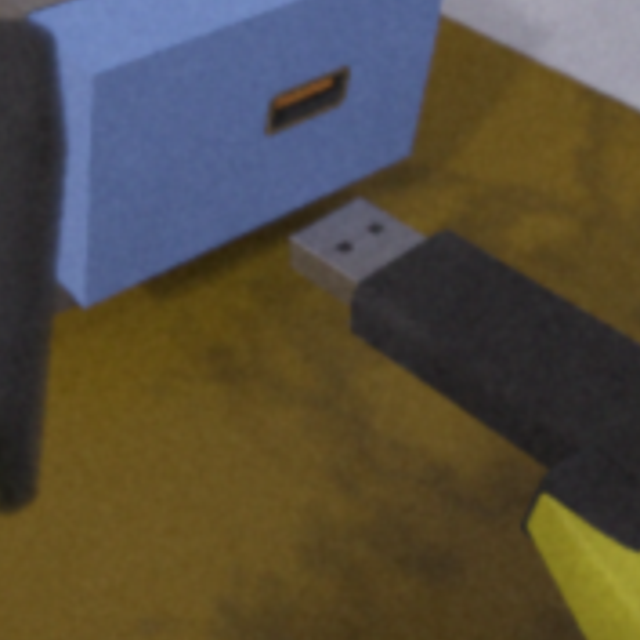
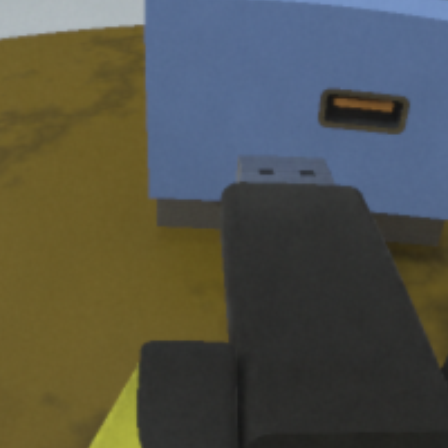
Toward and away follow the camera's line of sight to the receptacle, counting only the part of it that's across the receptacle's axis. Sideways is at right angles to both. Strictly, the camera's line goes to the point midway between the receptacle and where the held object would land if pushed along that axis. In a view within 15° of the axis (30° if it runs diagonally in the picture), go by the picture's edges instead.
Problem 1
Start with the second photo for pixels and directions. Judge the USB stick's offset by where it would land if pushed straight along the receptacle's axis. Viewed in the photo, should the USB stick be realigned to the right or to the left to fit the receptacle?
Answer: Right
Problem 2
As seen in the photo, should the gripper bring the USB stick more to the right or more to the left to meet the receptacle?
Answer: It should bring it more to the right.
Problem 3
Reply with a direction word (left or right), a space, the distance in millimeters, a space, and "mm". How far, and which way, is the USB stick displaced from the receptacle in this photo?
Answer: left 13.9 mm
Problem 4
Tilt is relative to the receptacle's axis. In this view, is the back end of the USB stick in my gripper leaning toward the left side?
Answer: No
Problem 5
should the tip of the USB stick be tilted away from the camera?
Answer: no
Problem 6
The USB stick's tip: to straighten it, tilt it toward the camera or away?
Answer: Toward, by 5.3°.
